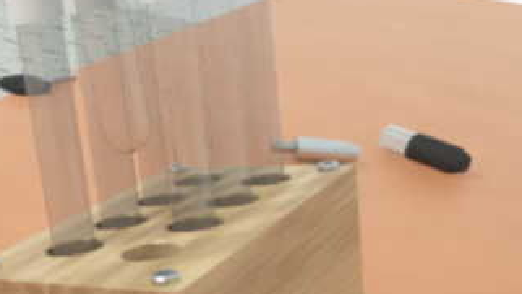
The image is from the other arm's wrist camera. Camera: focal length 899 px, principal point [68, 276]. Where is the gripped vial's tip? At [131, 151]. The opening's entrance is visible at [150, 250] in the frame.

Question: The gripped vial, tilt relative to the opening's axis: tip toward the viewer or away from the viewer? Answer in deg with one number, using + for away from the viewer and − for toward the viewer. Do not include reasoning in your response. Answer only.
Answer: 3
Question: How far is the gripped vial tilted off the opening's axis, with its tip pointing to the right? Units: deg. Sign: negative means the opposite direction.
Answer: 4
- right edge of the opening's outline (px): [181, 246]
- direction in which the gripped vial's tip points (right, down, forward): [0.22, 0.91, 0.34]
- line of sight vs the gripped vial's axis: 77°
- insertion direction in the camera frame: [0.15, 0.94, 0.30]
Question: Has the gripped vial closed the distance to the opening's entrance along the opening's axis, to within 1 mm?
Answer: no
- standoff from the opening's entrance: 22.3 mm
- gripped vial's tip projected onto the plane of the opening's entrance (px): [145, 255]
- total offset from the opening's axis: 3.5 mm
